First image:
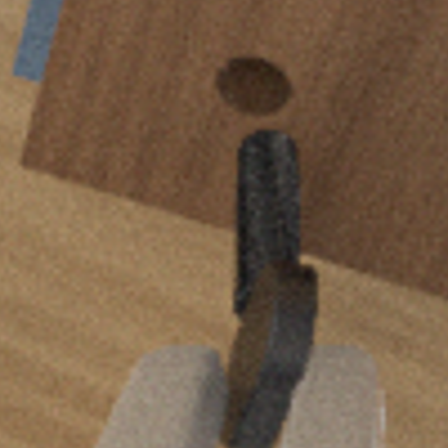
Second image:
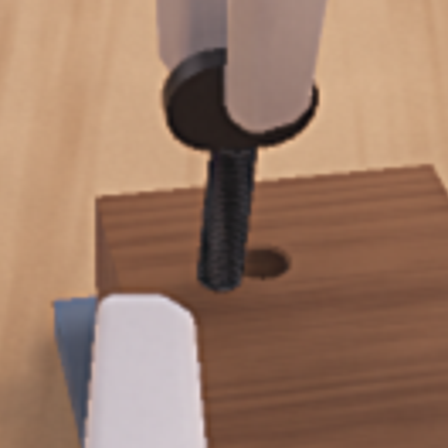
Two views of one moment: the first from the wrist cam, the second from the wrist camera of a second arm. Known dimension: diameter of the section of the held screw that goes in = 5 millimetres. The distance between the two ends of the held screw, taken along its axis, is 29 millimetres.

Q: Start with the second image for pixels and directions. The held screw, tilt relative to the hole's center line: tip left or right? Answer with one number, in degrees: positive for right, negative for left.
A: -4

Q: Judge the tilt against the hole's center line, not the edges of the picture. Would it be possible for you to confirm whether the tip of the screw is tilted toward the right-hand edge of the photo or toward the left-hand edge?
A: It is tilted toward the left-hand edge.

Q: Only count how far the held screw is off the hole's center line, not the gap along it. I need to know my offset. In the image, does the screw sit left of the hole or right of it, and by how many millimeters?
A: Left of it, 4.3 mm

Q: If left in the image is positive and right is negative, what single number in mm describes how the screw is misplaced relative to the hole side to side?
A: +4.3 mm

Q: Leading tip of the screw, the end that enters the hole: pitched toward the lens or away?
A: Away

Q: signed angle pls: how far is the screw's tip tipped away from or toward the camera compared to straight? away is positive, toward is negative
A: +8°

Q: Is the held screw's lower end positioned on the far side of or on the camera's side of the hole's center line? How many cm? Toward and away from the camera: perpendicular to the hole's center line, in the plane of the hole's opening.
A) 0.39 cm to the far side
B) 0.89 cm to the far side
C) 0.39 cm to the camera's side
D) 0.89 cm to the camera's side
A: C

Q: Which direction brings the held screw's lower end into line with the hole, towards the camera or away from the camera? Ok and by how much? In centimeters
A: Away, 0.39 cm
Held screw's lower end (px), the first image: [268, 150]
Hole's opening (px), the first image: [253, 89]
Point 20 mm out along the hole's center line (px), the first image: [204, 254]
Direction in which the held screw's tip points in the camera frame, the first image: [-0.16, -0.64, 0.75]
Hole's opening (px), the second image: [261, 261]
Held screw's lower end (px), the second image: [219, 277]
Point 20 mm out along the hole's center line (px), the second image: [266, 96]
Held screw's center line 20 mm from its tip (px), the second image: [236, 127]
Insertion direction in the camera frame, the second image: [-0.03, 0.87, 0.49]
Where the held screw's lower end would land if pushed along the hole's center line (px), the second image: [219, 281]
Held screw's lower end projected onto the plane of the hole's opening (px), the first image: [269, 147]
